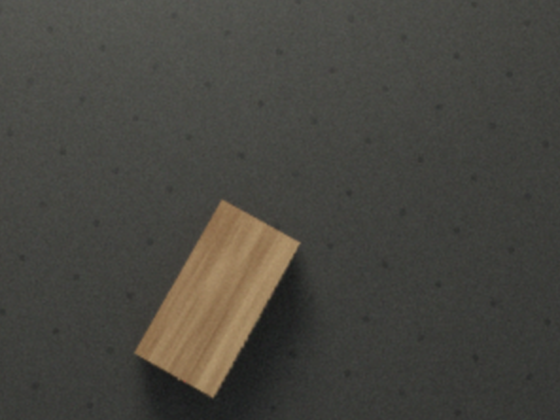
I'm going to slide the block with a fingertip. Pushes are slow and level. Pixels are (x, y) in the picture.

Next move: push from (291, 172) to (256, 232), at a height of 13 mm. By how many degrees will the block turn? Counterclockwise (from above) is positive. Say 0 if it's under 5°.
0
